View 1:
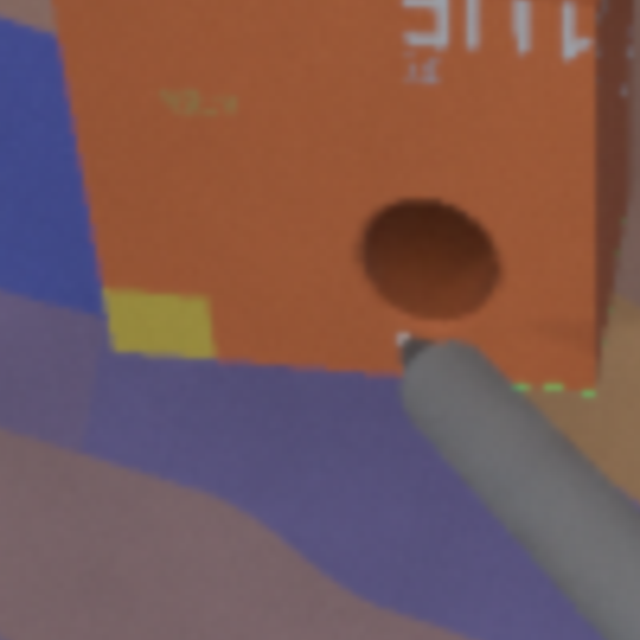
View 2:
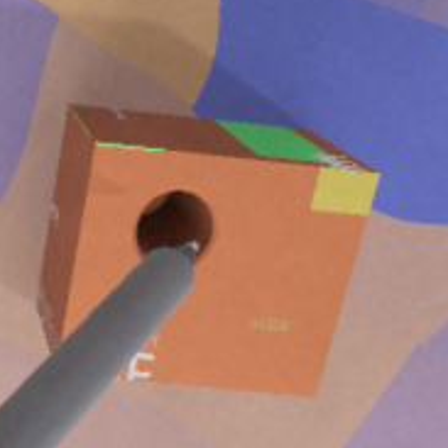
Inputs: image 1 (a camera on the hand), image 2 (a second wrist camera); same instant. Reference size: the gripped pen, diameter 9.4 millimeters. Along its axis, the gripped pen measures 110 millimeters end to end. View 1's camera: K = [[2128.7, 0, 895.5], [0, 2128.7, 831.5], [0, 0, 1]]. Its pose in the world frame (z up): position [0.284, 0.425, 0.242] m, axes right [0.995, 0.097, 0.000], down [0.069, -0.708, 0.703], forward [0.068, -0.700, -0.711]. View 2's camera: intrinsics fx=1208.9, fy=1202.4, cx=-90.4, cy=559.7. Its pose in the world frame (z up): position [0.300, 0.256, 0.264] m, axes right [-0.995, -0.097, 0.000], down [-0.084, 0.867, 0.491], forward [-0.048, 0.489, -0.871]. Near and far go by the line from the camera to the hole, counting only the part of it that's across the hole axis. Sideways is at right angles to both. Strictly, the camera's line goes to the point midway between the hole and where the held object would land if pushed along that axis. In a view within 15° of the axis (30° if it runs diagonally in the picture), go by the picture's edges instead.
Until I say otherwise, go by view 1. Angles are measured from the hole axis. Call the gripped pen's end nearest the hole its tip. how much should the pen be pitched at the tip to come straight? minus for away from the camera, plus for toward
+20°
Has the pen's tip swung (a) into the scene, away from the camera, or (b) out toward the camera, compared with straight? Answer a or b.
a
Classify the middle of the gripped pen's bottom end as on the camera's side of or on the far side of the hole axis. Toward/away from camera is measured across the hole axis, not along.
far side
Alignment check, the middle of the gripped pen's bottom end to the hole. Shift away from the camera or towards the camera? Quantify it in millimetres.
towards, 1 mm
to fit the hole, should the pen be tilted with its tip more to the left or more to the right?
right
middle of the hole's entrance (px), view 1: [428, 266]
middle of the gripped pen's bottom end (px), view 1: [401, 338]
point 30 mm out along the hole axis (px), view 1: [379, 430]
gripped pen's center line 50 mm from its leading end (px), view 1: [596, 545]
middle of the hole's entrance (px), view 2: [175, 230]
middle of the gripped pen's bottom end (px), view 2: [194, 244]
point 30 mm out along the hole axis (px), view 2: [211, 277]
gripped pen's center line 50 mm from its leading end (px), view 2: [80, 369]
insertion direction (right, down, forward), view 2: [0.00, -0.49, 0.87]
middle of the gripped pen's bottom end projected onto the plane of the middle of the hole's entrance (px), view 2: [180, 226]
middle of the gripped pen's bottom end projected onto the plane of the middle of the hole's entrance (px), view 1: [422, 272]
